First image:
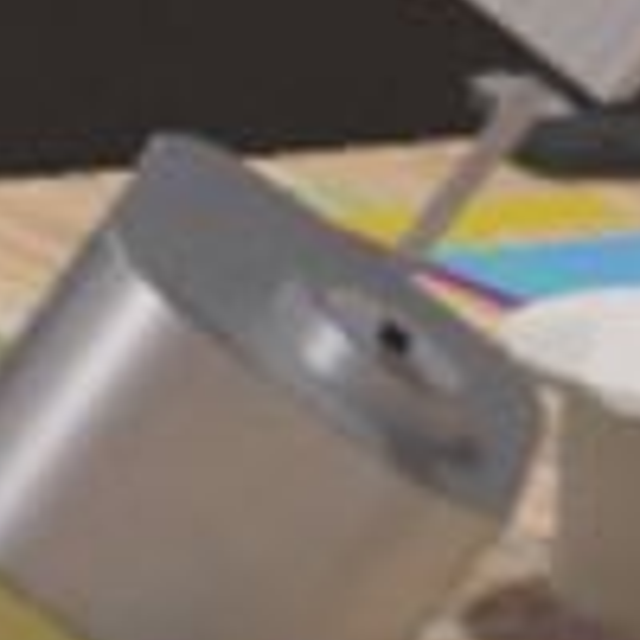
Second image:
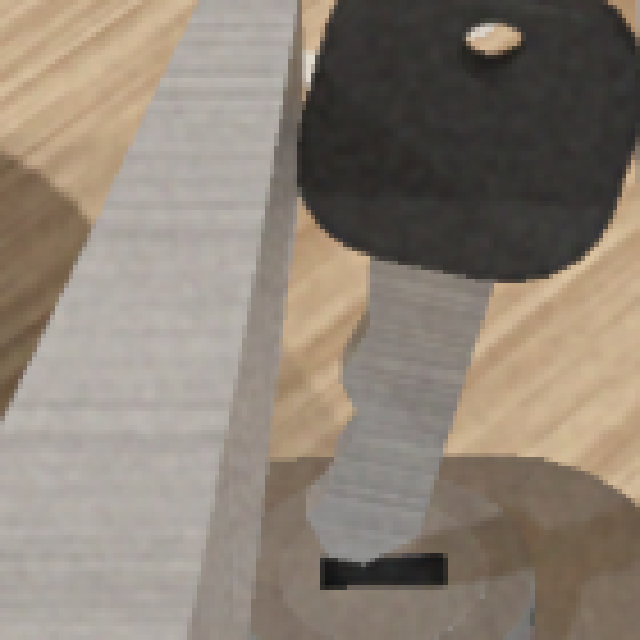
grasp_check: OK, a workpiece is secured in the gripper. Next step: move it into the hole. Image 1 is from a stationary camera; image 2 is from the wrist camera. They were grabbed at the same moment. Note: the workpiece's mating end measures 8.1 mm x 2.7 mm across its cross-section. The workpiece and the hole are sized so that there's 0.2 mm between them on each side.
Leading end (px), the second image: (347, 546)
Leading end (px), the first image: (401, 263)
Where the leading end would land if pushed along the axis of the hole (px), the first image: (366, 310)
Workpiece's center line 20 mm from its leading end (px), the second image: (418, 300)
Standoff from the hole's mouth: 0.51 cm
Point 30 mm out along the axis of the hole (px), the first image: (601, 61)
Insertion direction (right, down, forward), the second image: [0.00, 0.90, 0.43]
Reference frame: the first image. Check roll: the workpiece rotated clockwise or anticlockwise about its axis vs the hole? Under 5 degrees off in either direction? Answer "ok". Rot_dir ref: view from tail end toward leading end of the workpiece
ok
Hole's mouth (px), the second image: (383, 571)
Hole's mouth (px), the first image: (394, 338)
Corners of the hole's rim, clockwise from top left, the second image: (320, 556), (446, 553), (447, 586), (319, 589)
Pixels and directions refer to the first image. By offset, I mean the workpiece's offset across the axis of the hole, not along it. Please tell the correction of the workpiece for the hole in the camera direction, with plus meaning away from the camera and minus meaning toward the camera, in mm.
-2.1 mm
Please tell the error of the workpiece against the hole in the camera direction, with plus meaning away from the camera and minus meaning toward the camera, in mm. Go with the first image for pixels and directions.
+2.1 mm
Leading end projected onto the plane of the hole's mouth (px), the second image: (349, 606)
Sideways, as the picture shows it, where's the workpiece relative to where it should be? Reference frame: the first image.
Too far left
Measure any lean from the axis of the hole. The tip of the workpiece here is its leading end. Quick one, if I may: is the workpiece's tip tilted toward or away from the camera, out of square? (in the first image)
Away
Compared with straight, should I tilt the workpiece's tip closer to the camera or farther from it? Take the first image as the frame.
Closer to the camera.
